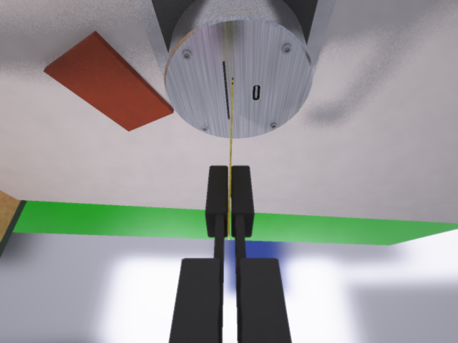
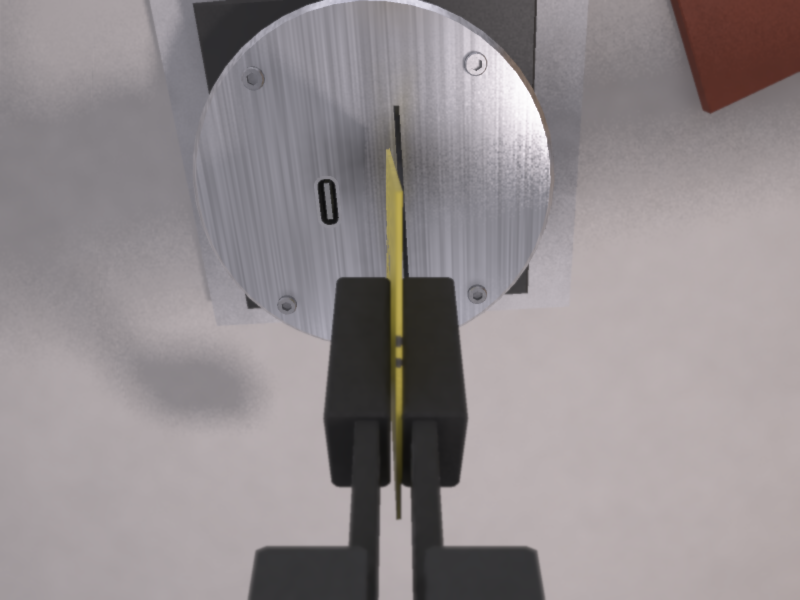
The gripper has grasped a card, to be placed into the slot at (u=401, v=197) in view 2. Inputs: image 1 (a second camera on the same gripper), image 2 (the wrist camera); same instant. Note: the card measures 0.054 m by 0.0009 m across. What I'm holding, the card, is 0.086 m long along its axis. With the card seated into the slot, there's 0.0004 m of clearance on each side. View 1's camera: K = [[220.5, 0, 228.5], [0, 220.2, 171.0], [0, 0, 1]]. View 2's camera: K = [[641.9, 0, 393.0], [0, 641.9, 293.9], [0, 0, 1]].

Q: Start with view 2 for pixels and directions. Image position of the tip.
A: (388, 246)
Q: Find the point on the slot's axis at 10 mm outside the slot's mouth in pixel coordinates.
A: (402, 208)
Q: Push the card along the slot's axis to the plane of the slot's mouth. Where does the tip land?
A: (388, 221)
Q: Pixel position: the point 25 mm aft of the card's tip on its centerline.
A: (390, 268)
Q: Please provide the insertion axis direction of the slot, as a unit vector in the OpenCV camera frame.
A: [0.00, -0.43, 0.90]
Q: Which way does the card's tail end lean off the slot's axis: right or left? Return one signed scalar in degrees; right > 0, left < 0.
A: +2
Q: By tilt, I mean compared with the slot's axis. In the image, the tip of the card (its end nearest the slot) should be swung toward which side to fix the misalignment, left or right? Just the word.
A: right
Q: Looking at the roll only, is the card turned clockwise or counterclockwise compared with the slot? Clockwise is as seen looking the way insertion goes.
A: clockwise
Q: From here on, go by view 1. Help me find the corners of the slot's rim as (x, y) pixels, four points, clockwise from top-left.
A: (222, 62), (225, 62), (229, 118), (227, 118)
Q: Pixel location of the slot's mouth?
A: (226, 94)
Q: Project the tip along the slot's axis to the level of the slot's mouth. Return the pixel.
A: (232, 86)
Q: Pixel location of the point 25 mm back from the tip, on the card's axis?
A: (231, 139)
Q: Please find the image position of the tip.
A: (232, 106)
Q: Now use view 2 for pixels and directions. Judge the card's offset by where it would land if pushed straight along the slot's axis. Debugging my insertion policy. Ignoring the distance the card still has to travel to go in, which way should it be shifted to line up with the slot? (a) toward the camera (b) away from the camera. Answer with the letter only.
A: a
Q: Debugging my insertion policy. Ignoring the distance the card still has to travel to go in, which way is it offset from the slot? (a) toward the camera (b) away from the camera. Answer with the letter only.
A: b
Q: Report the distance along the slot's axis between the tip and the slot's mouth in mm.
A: 20.7 mm
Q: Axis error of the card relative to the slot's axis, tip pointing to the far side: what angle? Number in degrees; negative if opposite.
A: +9
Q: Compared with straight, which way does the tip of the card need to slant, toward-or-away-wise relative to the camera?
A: Toward the camera
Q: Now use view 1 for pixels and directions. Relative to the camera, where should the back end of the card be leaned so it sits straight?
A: Toward the camera
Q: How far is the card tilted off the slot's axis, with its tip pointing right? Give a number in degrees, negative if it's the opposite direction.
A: +2
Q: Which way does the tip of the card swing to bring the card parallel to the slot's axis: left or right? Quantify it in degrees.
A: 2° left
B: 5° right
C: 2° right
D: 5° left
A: A
